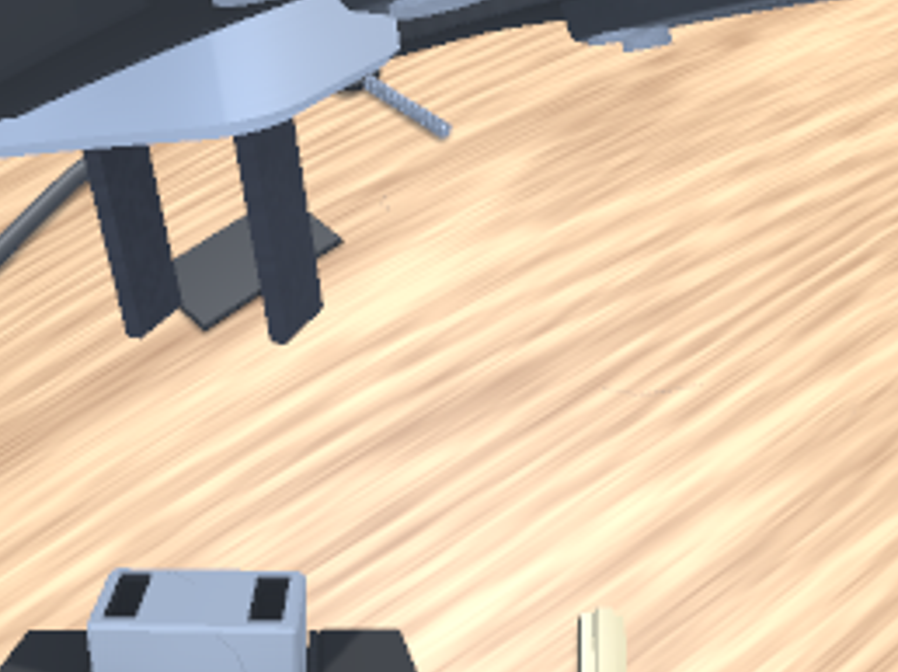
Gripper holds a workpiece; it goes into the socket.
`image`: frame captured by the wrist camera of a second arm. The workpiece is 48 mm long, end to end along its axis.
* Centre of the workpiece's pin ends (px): (224, 325)
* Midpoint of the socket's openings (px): (198, 596)
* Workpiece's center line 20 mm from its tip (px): (175, 77)
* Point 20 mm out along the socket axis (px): (183, 382)
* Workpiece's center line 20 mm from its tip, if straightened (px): (214, 69)
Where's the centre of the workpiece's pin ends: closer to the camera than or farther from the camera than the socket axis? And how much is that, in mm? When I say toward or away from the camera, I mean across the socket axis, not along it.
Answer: Closer, 1.1 mm
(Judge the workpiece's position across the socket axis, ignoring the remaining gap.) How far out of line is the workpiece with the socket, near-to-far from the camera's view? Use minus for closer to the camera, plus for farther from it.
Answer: -1.1 mm
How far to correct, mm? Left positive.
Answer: 3.5 mm
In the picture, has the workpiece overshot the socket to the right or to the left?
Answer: It has overshot to the right.
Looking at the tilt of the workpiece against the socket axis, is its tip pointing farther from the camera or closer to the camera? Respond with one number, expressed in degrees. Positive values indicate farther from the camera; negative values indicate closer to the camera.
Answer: +6
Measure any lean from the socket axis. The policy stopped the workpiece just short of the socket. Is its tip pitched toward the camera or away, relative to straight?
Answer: Its tip is pitched away from the camera.
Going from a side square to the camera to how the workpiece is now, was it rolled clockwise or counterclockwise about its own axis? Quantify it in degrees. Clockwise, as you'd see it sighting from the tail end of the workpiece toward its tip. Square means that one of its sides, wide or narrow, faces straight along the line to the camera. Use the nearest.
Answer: Clockwise, 33°
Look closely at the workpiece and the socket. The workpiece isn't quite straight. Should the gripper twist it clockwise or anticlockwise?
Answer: anticlockwise
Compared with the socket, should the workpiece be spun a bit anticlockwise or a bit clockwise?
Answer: anticlockwise
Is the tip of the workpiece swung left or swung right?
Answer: It's swung right.
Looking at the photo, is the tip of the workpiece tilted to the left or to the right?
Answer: To the right.
